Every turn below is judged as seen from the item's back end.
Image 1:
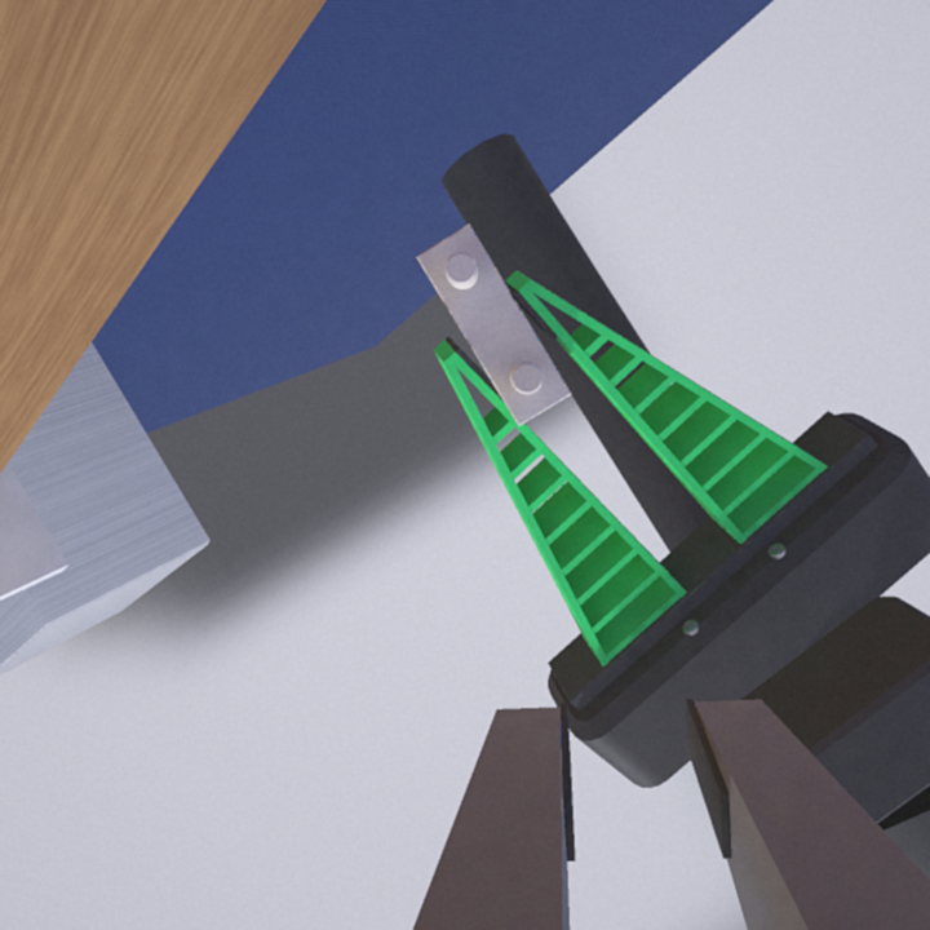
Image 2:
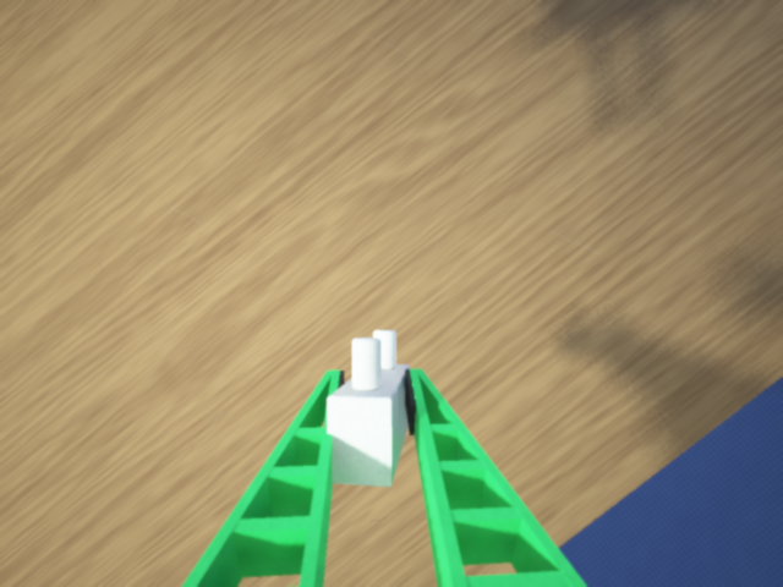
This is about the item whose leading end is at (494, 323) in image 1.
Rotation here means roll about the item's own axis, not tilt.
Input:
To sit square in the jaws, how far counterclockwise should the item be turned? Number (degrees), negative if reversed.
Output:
-12.0

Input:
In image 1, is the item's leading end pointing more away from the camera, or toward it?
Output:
toward
